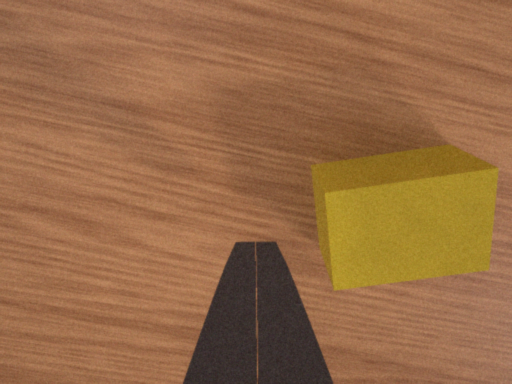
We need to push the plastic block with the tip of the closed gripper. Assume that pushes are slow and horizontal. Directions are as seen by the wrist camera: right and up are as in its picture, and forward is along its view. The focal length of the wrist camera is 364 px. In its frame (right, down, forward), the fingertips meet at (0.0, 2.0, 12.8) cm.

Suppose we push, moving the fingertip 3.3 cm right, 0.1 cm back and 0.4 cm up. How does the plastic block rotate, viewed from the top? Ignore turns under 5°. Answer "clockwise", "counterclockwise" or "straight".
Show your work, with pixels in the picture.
The push goes from (255, 247) to (350, 236).
In the picture, it goes mostly right.
The center of mass is at (394, 214). Projected to the push's height, it's at (403, 225).
The push's line passes through the center of mass.
Pushing right, through the center of mass, slides it with almost no turn.
Answer: straight

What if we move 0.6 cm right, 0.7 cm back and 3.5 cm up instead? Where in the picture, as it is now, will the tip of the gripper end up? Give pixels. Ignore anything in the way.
(273, 145)

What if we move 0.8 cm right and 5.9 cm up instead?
(277, 78)
